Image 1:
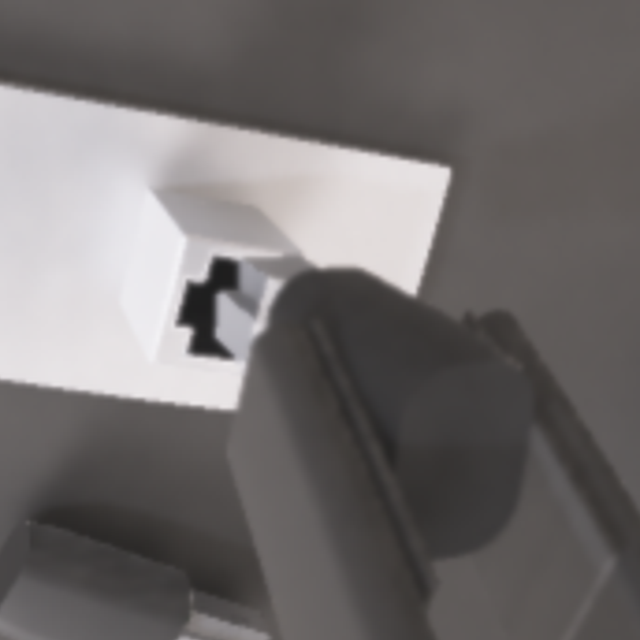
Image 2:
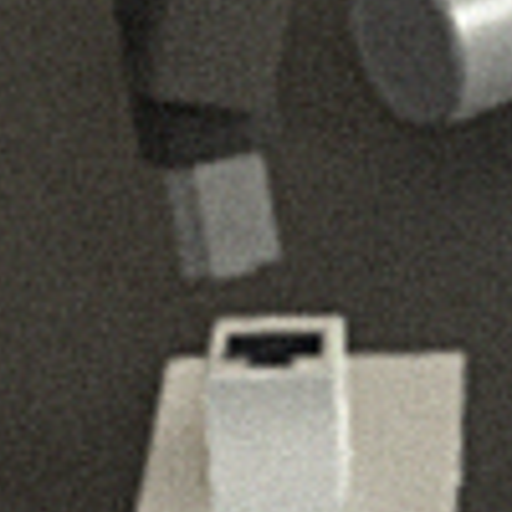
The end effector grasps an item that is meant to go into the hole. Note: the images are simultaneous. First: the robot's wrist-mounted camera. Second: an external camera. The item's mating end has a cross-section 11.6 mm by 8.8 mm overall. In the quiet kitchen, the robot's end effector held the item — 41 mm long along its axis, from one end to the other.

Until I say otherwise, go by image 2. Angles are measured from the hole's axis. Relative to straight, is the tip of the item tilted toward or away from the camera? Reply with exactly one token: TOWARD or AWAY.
TOWARD
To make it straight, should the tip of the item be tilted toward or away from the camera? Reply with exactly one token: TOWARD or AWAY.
AWAY
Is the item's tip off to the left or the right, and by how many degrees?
The right, 6°
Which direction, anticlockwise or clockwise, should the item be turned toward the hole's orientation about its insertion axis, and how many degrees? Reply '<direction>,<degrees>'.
clockwise,10
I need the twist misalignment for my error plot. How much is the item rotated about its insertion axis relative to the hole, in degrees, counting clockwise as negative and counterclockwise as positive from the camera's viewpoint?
10°
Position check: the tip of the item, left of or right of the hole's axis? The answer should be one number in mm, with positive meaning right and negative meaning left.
-4.6
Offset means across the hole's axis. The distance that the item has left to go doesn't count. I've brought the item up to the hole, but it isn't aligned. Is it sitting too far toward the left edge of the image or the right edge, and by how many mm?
The left edge, 4.6 mm
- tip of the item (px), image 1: [266, 310]
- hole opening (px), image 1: [228, 309]
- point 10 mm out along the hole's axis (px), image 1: [253, 344]
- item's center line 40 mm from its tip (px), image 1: [454, 457]
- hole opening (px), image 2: [273, 345]
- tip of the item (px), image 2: [229, 259]
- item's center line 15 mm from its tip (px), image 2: [209, 144]
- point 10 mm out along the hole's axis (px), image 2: [269, 270]
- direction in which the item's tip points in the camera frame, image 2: [0.15, 0.95, 0.28]
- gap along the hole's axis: 11.8 mm
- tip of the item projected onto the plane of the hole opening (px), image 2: [235, 347]
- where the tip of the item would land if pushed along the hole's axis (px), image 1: [235, 271]
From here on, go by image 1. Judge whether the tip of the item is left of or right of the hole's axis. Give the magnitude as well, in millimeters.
right, 0.5 mm
